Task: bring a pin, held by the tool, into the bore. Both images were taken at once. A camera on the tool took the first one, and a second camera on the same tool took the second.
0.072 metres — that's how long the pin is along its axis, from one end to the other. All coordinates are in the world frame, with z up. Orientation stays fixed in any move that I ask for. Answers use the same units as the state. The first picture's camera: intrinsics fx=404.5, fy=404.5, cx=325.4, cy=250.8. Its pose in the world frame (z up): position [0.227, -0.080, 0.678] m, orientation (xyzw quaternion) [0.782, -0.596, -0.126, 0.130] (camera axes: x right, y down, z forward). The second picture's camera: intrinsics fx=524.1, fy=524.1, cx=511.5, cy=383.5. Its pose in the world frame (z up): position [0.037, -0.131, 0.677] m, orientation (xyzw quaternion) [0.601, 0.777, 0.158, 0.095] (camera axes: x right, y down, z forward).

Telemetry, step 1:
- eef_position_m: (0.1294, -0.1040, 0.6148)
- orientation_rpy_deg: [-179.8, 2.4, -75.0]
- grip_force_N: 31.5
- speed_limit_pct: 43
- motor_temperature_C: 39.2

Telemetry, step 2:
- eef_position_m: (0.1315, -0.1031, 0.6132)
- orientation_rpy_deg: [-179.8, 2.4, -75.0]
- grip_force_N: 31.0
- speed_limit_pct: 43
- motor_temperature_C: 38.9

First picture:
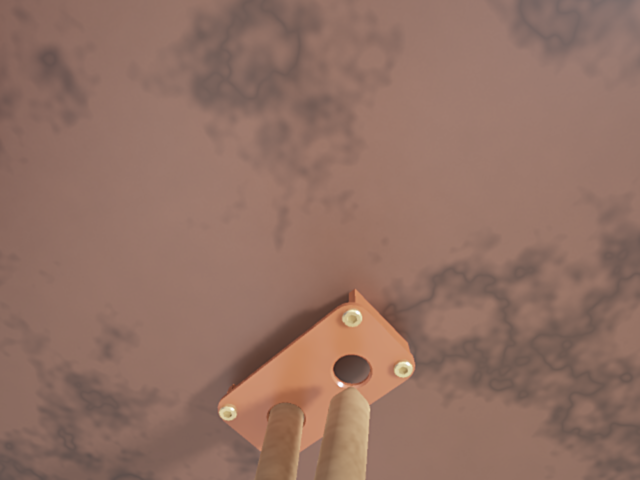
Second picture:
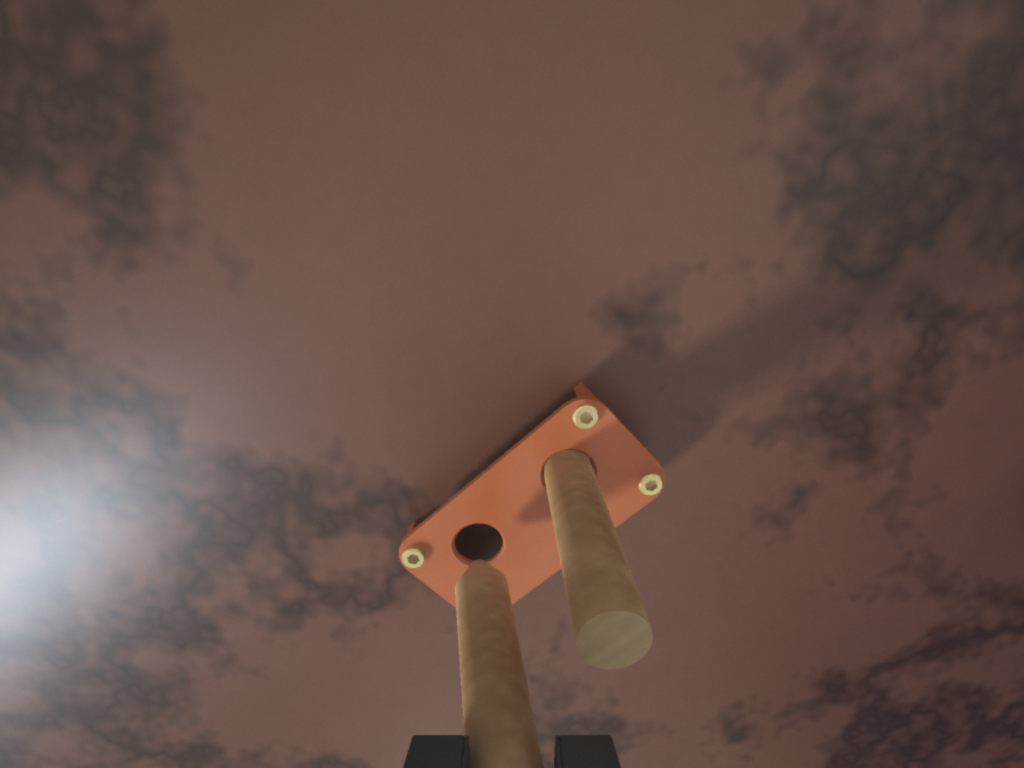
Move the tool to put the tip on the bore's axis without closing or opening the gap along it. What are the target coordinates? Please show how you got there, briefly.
Now at (0.1315, -0.1031, 0.6132)
Move by (0.0010, 0.0001, 0.0000)
x: 0.1315 + 0.0010 = 0.1325
y: -0.1031 + 0.0001 = -0.1030
z: 0.6132 + 0.0000 = 0.6132
Final answer: (0.1325, -0.1030, 0.6132)

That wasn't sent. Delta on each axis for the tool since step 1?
(0.0021, 0.0009, -0.0016)

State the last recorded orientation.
[-179.8, 2.4, -75.0]

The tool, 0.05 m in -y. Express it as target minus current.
(0.0000, -0.0500, 0.0000)
